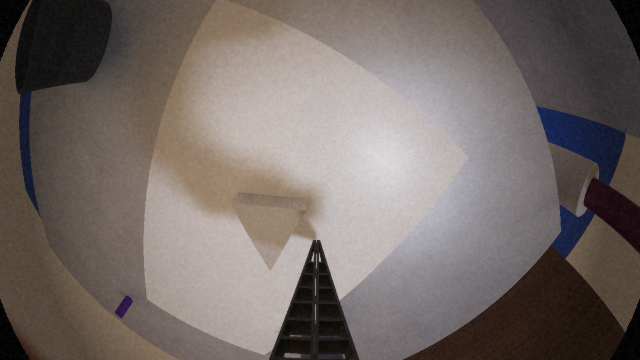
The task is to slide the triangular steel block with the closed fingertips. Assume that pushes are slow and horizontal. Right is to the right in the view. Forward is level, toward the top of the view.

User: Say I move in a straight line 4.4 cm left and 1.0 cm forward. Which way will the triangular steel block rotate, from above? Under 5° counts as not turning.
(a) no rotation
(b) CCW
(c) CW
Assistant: c

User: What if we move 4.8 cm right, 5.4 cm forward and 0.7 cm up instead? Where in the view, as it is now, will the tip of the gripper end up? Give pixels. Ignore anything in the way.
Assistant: (394, 180)

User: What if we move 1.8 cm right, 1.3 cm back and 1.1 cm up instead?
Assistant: (340, 266)
